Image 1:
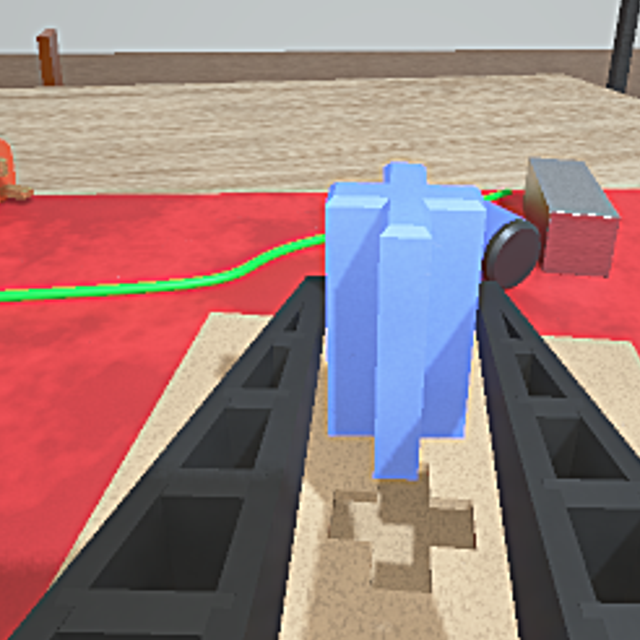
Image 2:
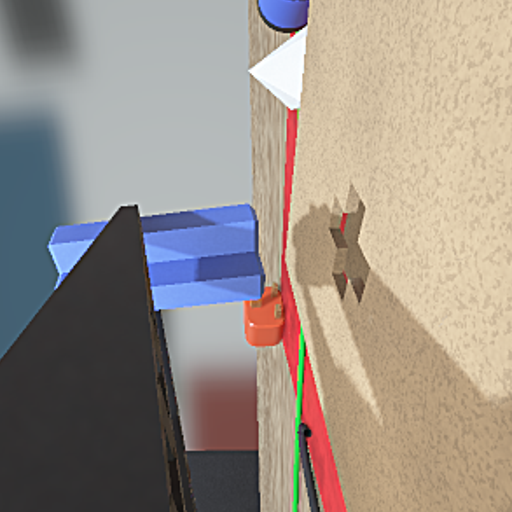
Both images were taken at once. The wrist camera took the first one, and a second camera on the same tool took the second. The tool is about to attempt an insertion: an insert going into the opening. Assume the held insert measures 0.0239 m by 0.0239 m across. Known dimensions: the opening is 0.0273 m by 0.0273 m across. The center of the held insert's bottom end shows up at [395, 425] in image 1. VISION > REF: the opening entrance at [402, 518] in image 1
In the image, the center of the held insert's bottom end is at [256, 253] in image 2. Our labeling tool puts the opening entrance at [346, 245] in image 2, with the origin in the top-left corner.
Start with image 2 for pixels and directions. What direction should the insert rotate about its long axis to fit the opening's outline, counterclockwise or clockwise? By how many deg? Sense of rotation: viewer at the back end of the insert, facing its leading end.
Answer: 2° clockwise

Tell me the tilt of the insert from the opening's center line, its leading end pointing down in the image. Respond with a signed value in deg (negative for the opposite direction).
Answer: -3

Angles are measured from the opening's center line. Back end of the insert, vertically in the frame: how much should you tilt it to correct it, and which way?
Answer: 3°, up

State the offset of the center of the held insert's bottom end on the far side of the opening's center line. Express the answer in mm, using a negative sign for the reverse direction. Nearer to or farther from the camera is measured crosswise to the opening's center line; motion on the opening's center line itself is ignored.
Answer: 3

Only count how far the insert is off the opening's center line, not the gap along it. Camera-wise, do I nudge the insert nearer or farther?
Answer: nearer

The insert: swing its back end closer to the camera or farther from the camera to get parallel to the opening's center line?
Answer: farther

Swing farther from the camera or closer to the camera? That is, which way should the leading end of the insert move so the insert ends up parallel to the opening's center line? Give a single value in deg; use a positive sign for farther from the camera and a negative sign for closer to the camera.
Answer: -2
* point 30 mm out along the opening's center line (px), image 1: [412, 389]
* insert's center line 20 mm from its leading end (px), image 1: [399, 337]
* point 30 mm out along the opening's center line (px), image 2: [214, 253]
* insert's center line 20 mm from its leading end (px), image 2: [174, 262]
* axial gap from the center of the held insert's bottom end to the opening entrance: 20 mm
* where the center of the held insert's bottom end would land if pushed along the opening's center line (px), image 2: [342, 248]
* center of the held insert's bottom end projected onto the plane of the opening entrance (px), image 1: [390, 508]
